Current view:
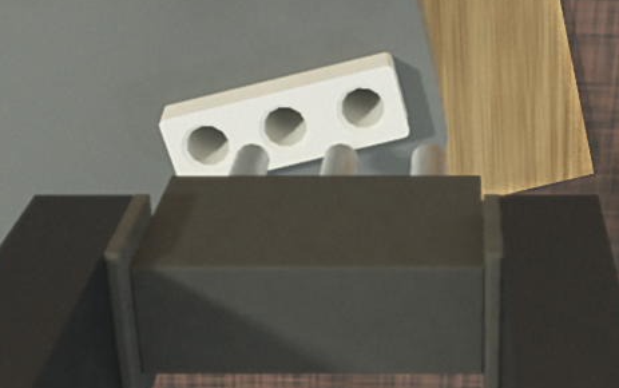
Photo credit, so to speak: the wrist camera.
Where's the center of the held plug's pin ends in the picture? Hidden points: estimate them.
(340, 159)
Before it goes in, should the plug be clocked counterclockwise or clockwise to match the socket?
counterclockwise
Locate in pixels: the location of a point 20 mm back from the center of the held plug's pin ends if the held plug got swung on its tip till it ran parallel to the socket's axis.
(340, 224)
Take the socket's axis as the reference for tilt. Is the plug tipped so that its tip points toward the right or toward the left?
Its tip points toward the right.
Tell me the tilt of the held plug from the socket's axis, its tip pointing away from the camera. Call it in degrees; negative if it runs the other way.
1
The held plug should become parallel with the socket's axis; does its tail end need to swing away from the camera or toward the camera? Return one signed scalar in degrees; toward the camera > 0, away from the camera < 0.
-1
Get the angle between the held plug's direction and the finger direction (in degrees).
0
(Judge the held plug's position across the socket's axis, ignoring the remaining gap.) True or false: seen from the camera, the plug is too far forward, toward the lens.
True
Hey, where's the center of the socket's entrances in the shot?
(285, 128)
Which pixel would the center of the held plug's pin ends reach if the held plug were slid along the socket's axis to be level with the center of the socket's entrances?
(341, 106)
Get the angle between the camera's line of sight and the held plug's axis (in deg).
22
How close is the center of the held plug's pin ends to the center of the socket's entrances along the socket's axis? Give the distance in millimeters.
19 mm
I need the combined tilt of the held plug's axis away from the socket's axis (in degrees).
4
